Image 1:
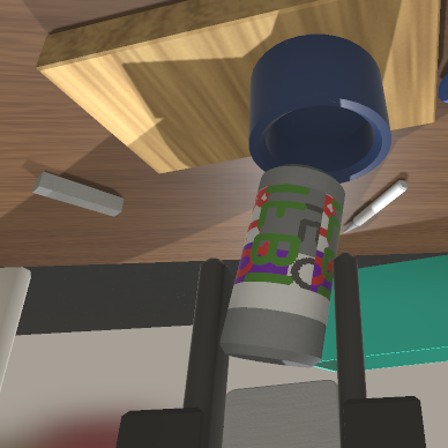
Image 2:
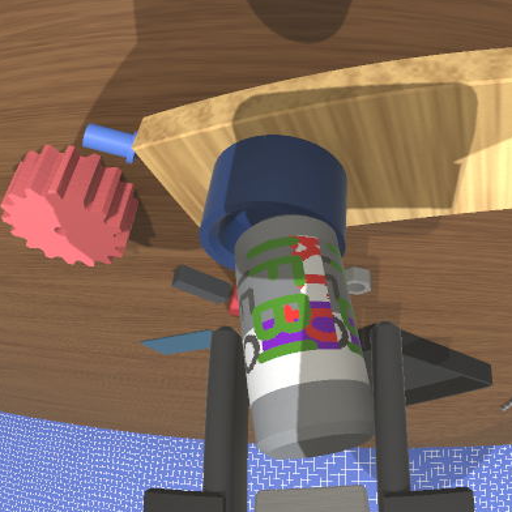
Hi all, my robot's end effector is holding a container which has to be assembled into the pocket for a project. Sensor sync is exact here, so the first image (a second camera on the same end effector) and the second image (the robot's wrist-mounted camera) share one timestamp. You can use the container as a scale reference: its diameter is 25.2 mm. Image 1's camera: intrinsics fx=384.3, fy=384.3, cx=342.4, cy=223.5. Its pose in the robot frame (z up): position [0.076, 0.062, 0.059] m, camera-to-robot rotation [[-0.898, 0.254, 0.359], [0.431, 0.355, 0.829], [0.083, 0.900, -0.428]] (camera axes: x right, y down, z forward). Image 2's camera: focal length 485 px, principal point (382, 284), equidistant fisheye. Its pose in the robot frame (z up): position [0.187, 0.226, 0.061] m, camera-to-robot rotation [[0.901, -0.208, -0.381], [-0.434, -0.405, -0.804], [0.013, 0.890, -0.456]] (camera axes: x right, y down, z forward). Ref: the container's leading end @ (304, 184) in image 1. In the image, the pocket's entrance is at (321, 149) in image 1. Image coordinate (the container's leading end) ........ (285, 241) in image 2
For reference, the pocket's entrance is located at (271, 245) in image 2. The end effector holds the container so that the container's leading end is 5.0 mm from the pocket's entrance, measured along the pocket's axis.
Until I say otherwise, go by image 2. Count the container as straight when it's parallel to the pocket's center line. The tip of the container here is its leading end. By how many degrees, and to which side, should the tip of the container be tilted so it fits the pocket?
11° to the right

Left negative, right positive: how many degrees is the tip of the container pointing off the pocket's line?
-11°

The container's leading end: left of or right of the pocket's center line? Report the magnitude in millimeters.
Right, 3.3 mm

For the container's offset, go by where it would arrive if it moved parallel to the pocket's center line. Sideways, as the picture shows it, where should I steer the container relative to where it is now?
Further left

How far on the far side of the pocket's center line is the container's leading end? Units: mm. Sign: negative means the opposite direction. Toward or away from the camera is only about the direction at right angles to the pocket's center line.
-10.9

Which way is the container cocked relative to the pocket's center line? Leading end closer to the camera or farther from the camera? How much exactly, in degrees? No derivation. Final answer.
Farther, 4°

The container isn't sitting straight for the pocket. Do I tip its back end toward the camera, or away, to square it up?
Away
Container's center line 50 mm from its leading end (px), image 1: (269, 359)
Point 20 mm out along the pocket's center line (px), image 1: (325, 212)
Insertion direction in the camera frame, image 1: [-0.08, -0.90, 0.43]
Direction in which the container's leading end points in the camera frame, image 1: [0.13, -0.90, 0.41]
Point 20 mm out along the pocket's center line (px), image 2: (264, 314)
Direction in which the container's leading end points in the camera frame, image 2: [-0.22, -0.86, 0.46]
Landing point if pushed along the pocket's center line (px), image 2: (286, 224)
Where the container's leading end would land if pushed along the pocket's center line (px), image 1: (303, 169)

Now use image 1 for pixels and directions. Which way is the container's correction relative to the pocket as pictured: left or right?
Right

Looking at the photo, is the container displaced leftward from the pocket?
Yes

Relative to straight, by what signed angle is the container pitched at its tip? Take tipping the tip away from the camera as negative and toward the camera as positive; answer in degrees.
+2°

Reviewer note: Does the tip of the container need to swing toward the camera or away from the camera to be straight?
The tip needs to swing 2° away from the camera.
